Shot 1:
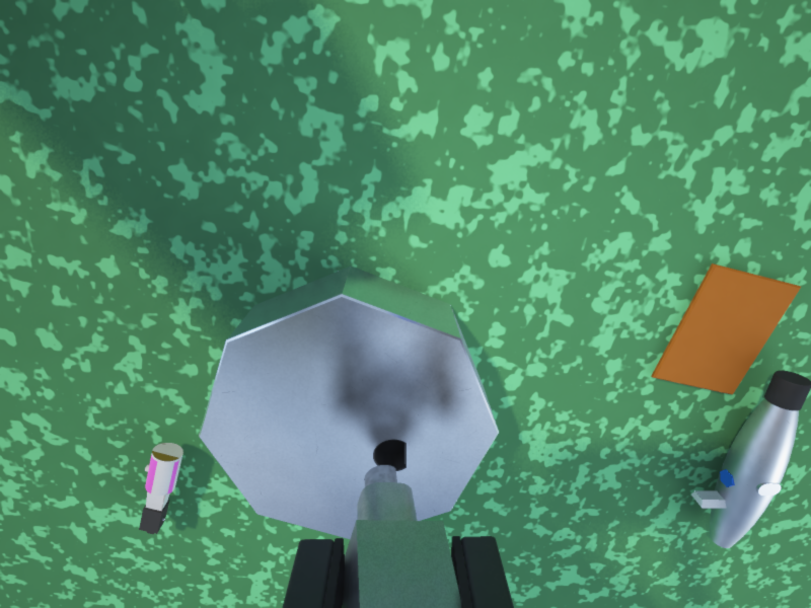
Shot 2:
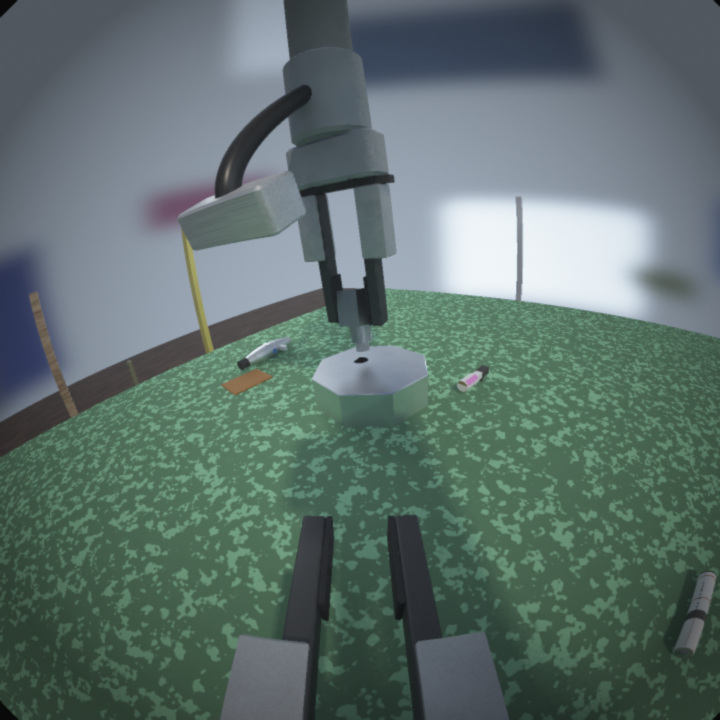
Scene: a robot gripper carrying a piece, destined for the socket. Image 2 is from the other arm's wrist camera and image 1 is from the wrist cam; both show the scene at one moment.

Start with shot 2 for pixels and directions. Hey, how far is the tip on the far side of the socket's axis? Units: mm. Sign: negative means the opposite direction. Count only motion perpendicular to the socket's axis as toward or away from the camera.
-2.1

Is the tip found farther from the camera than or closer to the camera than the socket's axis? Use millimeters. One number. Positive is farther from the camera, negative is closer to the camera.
-2.1

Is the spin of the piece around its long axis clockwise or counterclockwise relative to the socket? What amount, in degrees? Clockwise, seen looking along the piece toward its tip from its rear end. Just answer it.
13° clockwise

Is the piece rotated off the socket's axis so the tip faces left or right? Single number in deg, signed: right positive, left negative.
1

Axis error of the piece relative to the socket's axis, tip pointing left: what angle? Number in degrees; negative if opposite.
-1

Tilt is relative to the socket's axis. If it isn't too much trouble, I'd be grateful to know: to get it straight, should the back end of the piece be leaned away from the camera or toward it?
Toward
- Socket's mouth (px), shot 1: (393, 455)
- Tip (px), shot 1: (382, 476)
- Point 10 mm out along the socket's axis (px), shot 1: (393, 478)
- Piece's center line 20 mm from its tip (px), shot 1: (388, 540)
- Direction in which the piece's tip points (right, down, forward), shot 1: [-0.14, -0.53, 0.84]
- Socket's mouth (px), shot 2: (360, 360)
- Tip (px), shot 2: (362, 350)
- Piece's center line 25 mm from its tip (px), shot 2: (359, 320)
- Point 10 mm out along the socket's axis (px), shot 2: (359, 349)
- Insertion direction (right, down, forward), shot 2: [0.08, 0.91, 0.40]
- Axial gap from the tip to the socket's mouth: 9.3 mm
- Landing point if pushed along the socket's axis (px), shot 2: (363, 360)
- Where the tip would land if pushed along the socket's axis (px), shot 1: (382, 454)

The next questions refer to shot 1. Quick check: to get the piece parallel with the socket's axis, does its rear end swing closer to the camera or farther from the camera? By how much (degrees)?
10° closer

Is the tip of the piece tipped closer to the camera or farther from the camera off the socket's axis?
Closer
